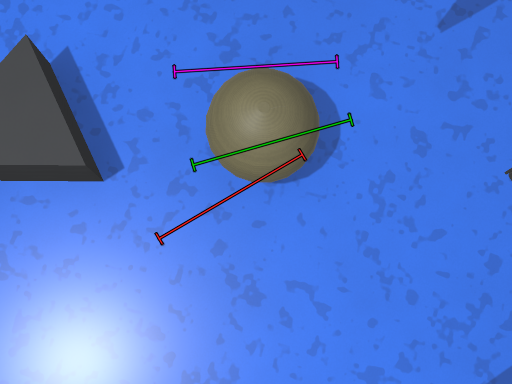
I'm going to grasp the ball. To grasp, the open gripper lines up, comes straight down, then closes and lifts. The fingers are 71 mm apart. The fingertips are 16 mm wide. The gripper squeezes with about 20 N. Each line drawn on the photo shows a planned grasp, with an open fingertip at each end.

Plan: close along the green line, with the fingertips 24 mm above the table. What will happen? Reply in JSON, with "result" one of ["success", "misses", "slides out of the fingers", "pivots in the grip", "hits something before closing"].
{"result": "success"}
